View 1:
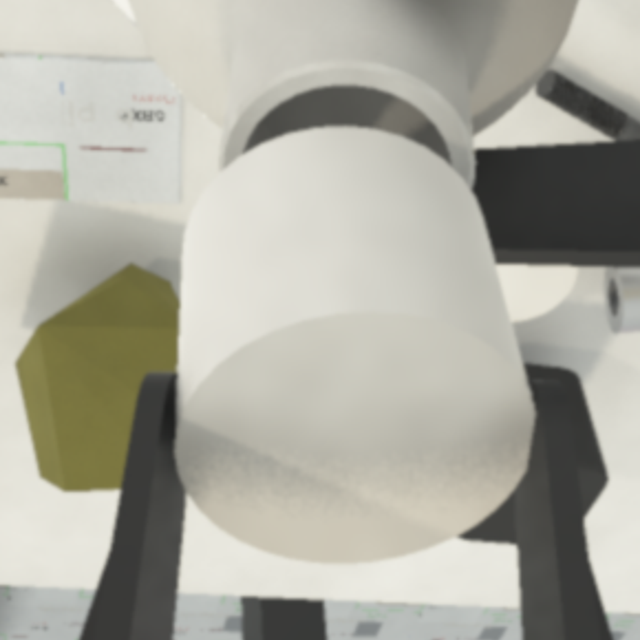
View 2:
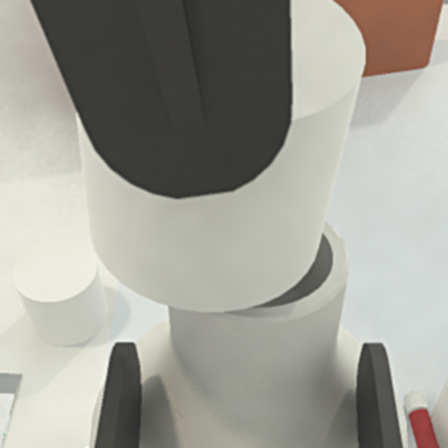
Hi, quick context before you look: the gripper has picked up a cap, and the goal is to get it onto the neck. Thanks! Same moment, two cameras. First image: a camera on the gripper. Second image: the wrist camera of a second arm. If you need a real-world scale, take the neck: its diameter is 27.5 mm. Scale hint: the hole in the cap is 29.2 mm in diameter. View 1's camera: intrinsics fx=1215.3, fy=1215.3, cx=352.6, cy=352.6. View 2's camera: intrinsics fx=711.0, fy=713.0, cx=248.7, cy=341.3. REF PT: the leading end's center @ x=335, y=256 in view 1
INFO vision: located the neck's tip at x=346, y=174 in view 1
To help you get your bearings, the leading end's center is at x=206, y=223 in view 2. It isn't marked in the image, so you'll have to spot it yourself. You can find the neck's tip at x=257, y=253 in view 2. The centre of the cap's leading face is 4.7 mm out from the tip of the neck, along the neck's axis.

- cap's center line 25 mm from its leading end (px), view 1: x=353, y=418
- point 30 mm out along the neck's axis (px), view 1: x=340, y=379
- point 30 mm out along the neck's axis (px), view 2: x=266, y=57
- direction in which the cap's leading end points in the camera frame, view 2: [-0.10, 0.59, 0.80]
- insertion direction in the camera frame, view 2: [-0.03, 0.67, 0.75]
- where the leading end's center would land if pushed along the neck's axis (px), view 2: x=206, y=249
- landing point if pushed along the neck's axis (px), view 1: x=336, y=228
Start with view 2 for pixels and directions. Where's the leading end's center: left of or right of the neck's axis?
left
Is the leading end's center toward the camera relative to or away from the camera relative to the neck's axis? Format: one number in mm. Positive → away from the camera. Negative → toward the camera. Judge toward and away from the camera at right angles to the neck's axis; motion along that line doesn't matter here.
+0.7
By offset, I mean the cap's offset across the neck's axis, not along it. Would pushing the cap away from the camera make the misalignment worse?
Yes
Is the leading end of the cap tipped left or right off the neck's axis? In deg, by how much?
left, 4°
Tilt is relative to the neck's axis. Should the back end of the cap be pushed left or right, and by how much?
Left, 4°
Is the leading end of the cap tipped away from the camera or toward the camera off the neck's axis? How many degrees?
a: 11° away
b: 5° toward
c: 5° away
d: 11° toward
c
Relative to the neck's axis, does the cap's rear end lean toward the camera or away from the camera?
toward
